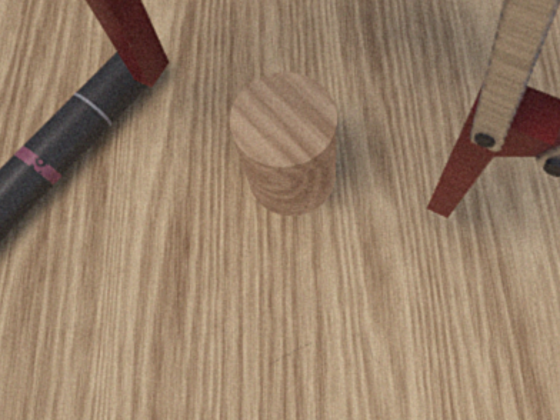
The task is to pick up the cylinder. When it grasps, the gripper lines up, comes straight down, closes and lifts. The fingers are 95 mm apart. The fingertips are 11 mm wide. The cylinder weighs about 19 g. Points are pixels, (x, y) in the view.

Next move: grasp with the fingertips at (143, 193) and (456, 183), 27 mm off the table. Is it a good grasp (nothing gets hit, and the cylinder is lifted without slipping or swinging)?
No.
